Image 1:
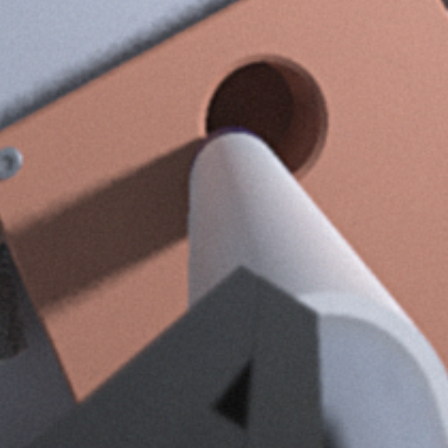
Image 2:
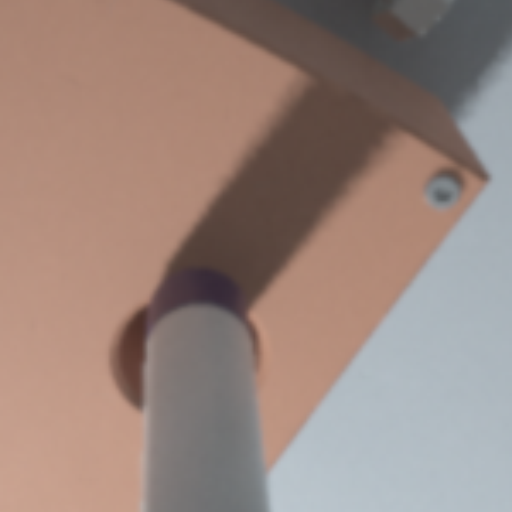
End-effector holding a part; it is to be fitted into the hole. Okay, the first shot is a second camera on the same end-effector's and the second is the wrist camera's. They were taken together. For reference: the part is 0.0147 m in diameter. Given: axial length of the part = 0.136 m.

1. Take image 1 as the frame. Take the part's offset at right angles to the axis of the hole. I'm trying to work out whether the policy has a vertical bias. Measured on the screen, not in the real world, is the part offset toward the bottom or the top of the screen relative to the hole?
Bottom
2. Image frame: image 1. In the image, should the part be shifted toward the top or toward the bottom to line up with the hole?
Toward the top
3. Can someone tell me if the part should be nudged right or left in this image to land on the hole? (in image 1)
It should be nudged right.
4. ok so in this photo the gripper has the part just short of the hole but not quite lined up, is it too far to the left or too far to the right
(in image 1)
too far to the left
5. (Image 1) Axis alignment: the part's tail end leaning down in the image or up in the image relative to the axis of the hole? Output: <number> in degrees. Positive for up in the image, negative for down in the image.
0
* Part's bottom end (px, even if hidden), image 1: (231, 169)
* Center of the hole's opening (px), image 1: (264, 121)
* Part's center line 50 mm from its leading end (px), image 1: (250, 227)
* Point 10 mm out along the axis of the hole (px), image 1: (269, 126)
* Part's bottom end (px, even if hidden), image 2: (197, 309)
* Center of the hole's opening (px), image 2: (190, 358)
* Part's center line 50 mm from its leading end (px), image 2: (205, 502)
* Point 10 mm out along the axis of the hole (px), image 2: (190, 390)
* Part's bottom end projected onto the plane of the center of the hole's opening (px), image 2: (197, 301)
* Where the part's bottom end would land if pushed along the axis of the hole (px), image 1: (230, 167)
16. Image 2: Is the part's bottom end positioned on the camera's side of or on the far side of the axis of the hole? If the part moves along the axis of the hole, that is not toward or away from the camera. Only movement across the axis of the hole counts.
Camera's side
